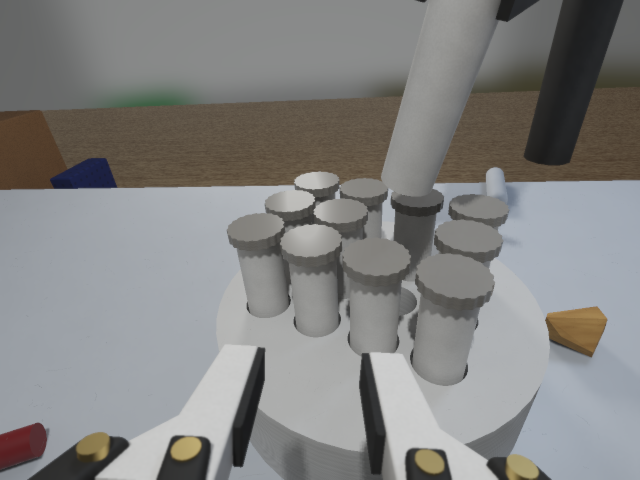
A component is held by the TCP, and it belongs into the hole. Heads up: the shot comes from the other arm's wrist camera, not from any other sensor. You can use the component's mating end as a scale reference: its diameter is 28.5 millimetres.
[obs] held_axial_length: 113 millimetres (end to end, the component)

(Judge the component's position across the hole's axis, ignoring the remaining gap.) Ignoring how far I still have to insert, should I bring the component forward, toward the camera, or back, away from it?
I should bring it back.

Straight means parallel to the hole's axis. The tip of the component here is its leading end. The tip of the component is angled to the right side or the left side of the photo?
It is angled to the left side.

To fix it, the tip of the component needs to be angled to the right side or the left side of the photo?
It needs to be angled to the right side.

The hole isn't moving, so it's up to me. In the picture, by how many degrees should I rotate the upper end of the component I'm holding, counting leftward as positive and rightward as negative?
12°

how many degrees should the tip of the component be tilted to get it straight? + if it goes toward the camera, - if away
+8°

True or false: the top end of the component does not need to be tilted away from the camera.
False

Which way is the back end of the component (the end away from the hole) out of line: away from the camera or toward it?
Toward it

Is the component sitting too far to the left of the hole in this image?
No

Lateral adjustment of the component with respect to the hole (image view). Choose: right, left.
Left
